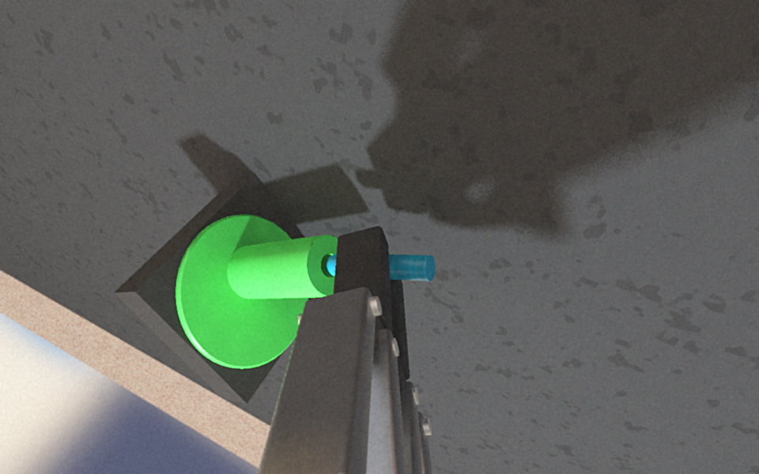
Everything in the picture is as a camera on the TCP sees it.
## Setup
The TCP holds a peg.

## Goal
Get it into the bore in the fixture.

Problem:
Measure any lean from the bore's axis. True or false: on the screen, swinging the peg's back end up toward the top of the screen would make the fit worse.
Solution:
False

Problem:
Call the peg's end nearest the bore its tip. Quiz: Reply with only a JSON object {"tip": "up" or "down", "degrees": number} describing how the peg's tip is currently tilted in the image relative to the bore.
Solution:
{"tip": "up", "degrees": 6}

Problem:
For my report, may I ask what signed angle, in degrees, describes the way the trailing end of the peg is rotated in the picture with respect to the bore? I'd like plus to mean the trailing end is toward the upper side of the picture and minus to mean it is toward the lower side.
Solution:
-6°

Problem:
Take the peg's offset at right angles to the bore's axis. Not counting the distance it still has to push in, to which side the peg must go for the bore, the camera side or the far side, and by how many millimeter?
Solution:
To the far side, 4.3 mm.

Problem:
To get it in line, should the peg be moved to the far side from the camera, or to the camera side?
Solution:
To the far side from the camera, 4.3 mm.

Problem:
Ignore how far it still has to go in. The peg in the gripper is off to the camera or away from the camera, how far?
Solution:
To the camera, 4.3 mm.

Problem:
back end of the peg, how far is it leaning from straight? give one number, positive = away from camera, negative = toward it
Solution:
+14°

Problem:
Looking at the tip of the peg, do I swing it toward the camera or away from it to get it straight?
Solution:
Away
